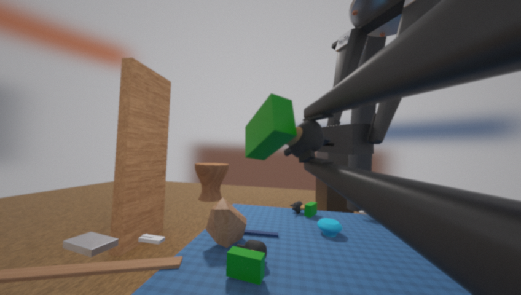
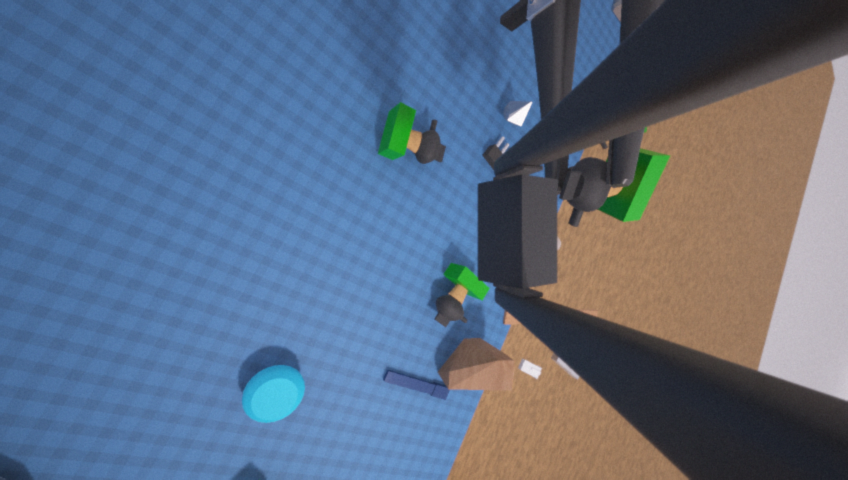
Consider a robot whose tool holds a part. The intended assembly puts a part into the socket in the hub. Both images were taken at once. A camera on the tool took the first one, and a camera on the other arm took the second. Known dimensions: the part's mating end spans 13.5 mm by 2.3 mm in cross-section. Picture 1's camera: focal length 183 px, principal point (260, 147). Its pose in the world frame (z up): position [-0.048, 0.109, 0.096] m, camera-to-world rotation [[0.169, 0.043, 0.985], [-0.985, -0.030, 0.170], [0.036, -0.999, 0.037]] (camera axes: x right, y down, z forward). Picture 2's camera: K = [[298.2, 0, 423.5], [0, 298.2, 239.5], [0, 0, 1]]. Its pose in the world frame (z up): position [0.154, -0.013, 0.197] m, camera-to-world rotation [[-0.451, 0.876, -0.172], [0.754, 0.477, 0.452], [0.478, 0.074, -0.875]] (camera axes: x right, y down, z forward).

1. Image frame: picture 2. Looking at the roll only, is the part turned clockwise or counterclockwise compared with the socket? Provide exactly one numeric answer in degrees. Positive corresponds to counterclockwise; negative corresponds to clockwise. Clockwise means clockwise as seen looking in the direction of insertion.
27.0
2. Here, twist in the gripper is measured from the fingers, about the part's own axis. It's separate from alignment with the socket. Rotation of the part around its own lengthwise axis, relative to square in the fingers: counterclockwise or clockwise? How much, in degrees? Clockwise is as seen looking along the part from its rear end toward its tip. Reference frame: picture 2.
Counterclockwise, 26.5°
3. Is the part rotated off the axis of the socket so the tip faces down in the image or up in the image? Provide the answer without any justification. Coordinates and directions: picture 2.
Down
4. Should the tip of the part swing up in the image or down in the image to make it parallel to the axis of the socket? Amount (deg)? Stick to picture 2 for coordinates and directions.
Up, 5.9°
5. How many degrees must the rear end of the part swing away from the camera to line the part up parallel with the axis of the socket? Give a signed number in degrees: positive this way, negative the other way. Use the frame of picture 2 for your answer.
10.9
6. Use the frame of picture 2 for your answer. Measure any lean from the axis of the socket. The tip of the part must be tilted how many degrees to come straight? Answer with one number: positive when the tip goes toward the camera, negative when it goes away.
+10.9°
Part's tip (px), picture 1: (323, 143)
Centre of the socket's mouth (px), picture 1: (328, 144)
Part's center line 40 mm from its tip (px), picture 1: (270, 131)
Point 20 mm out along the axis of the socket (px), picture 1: (308, 144)
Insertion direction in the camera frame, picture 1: [0.94, -0.02, 0.34]
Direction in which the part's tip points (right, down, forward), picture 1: [0.89, 0.17, 0.42]
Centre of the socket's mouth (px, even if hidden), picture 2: (524, 245)
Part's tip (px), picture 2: (564, 186)
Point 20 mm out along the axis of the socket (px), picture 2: (552, 244)
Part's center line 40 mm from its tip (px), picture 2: (623, 183)
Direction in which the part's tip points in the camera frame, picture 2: [-0.93, 0.10, -0.36]
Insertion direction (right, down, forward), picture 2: [-0.84, 0.02, -0.54]
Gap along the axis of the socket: 26.9 mm
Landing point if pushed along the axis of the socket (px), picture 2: (527, 181)
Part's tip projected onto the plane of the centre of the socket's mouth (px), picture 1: (354, 143)
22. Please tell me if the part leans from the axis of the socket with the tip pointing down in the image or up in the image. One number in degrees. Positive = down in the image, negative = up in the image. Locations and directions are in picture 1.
11.1
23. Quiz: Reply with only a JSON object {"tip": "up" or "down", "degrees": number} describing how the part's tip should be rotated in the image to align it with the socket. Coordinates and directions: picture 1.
{"tip": "up", "degrees": 11.1}
